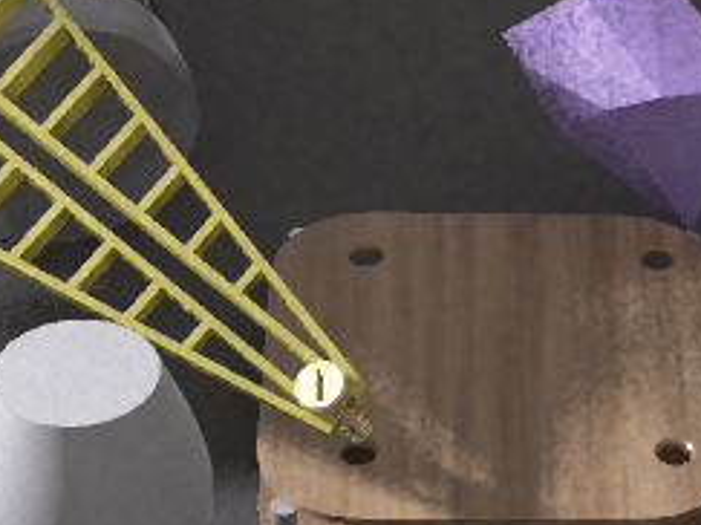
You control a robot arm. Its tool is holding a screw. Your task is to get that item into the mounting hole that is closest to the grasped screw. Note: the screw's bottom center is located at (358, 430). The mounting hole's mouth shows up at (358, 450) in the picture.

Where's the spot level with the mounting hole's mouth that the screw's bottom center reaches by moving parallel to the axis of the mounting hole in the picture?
(358, 450)
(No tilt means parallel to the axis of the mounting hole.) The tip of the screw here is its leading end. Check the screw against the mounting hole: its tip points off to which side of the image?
Right
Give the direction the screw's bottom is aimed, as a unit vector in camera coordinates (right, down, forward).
[0.17, 0.44, 0.88]
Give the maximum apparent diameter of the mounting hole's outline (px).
35 px
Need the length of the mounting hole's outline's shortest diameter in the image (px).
23 px
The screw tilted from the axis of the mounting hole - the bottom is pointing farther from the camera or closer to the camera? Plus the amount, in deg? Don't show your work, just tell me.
Farther, 27 degrees
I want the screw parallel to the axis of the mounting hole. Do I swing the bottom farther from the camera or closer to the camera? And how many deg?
Closer, 27 degrees
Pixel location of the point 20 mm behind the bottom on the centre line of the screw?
(324, 390)
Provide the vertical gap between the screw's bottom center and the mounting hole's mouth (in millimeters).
5.0 mm
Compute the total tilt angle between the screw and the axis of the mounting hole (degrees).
32 degrees
